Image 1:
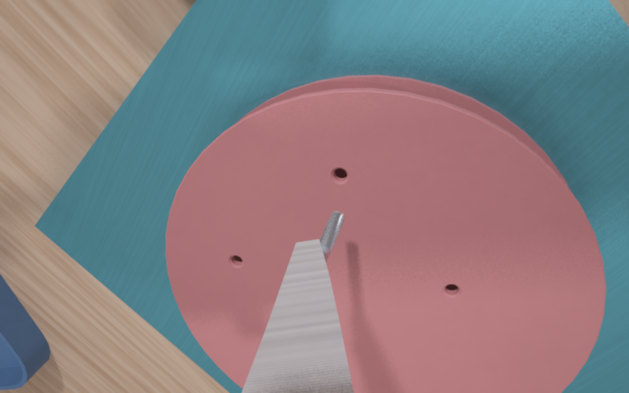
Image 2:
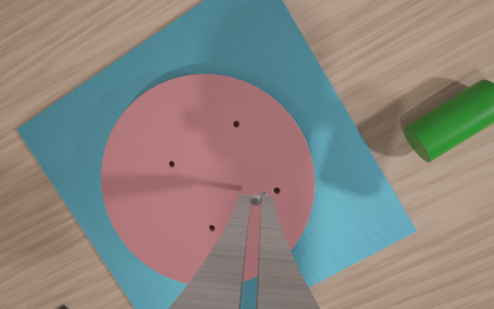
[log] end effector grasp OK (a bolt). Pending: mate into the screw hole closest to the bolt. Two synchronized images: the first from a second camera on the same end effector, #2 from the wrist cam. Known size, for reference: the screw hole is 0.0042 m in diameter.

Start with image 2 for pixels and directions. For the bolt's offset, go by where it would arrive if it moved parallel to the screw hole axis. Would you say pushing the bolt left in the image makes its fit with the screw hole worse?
Yes

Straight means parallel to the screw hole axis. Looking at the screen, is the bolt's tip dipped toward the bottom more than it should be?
Yes

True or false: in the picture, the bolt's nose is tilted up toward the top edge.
False

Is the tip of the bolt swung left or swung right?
It's swung right.
